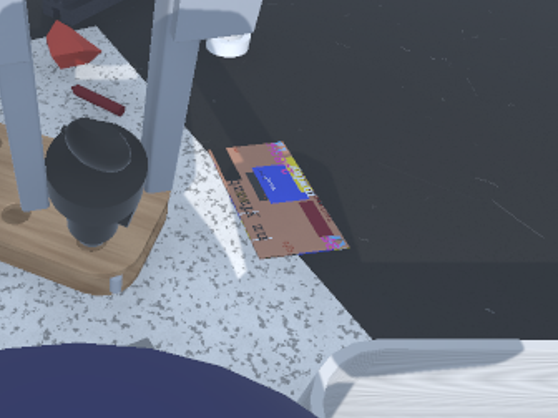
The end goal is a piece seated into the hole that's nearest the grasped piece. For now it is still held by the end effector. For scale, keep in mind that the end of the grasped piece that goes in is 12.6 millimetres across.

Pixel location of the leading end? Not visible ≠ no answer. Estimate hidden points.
(92, 233)
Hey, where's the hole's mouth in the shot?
(91, 239)
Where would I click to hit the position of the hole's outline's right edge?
(106, 239)
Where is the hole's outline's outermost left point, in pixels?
(76, 239)
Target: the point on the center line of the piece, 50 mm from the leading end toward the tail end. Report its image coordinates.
(95, 169)
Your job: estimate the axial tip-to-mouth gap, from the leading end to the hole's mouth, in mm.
5 mm
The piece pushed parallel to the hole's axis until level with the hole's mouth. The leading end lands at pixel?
(92, 242)
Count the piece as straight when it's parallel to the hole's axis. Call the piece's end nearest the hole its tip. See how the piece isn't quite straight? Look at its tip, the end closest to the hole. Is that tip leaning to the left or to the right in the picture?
Left
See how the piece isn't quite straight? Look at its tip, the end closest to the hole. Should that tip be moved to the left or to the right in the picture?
Right
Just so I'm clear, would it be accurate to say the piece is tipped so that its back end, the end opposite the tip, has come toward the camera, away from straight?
Yes
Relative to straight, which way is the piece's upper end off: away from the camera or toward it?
Its upper end is off toward the camera.
